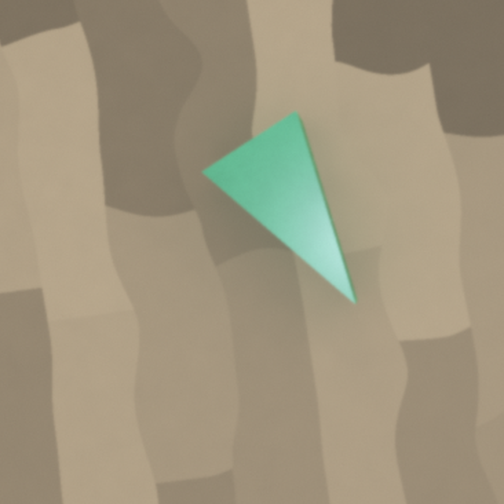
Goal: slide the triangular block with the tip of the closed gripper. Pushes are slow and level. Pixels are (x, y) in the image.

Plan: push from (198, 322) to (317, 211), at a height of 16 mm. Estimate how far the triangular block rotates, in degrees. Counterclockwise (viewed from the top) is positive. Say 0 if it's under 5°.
38
